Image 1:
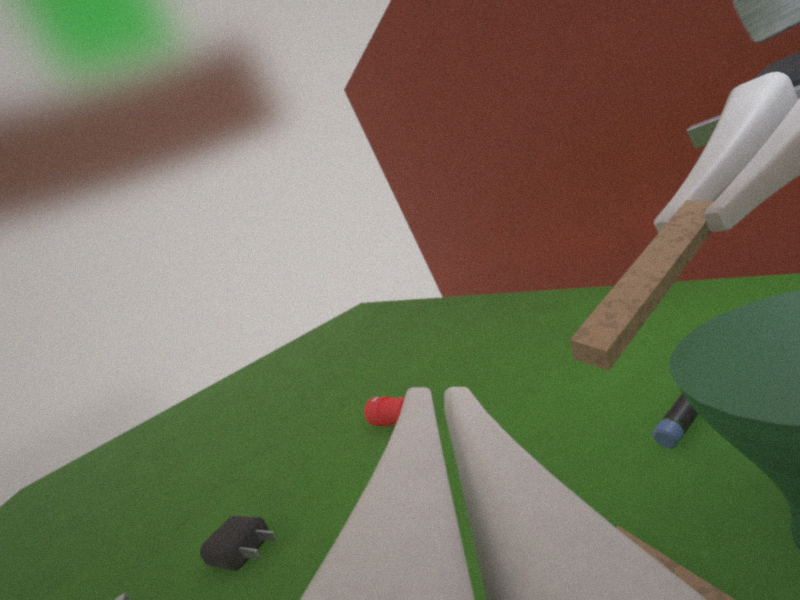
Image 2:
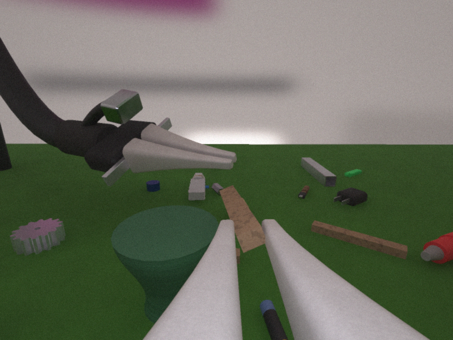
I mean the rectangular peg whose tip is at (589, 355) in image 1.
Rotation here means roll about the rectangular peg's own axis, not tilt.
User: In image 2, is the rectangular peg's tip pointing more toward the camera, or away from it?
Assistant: Away

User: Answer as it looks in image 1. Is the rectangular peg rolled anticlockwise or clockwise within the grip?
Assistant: Clockwise
